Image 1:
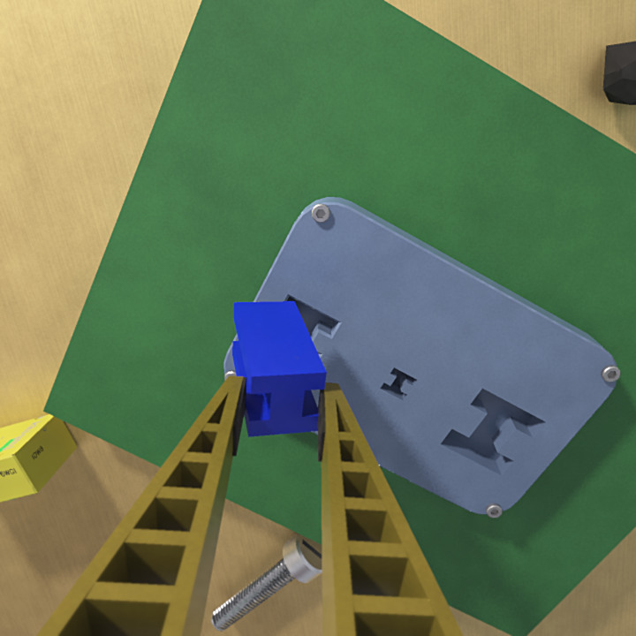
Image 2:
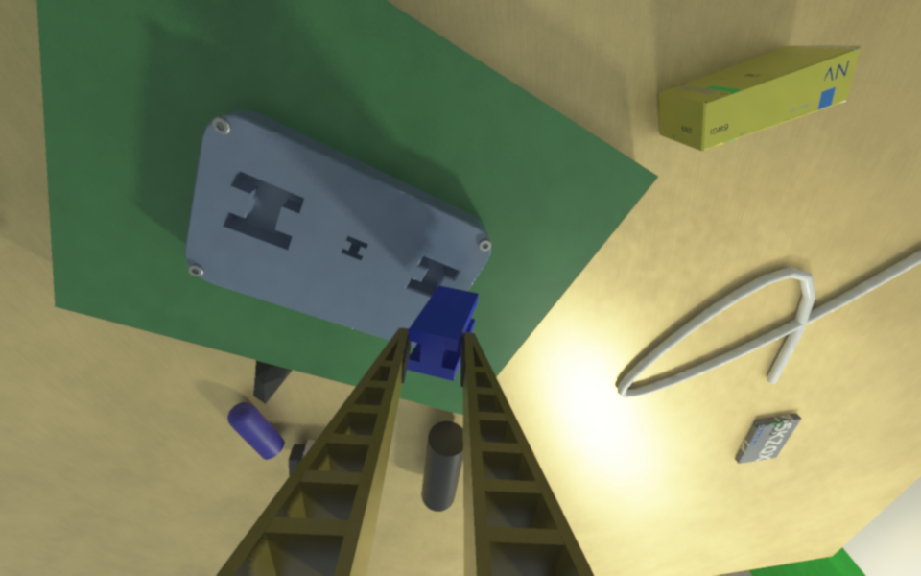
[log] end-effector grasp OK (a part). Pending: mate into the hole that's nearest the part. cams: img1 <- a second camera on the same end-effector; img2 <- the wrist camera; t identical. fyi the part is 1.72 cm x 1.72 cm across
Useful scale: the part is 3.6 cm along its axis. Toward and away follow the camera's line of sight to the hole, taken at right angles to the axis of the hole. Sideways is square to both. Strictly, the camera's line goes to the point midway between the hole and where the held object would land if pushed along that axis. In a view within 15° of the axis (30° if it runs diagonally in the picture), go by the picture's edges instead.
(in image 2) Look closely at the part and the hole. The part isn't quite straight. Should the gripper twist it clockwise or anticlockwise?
clockwise

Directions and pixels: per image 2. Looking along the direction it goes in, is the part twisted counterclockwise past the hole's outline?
Yes.

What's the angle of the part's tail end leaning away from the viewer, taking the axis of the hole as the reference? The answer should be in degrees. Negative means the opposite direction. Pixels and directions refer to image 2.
-10

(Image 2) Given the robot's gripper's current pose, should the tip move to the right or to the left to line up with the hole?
Left

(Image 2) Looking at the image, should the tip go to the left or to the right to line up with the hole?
Left

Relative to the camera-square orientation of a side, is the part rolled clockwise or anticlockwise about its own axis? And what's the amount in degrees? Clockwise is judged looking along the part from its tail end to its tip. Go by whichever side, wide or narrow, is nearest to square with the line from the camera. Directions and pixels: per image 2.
Anticlockwise, 18°

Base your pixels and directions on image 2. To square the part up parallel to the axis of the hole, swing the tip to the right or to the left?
Left

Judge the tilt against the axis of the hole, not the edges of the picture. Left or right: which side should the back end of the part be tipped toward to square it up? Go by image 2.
Right

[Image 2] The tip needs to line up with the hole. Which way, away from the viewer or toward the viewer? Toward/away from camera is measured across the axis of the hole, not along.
Toward

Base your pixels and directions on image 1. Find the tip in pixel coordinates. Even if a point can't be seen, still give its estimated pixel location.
x=263, y=328

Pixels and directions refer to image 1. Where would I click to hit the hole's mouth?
x=300, y=332

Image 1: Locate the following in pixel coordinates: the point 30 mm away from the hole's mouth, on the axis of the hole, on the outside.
x=288, y=375

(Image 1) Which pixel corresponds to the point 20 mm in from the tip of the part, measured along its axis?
x=274, y=366

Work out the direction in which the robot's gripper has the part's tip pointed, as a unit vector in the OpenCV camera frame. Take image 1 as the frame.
[-0.24, -0.48, 0.84]

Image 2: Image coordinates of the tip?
x=456, y=307

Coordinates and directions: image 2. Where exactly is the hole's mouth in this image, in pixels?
x=432, y=279

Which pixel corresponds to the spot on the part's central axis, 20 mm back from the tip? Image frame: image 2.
x=444, y=331

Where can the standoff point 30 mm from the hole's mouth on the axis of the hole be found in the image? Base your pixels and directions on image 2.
x=434, y=322

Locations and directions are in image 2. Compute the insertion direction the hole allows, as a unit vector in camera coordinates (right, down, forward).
[-0.09, -0.56, 0.82]

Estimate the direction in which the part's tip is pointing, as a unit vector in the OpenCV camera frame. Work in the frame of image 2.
[0.23, -0.41, 0.88]

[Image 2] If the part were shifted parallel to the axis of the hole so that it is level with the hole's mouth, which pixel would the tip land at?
x=454, y=290

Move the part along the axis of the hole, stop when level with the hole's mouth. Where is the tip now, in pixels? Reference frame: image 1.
x=270, y=313

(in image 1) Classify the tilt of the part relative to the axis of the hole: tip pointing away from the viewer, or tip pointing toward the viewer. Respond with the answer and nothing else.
Toward

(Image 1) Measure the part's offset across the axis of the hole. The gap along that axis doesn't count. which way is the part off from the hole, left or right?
left

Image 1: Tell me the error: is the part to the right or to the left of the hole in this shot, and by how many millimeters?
To the left, 11.2 millimeters
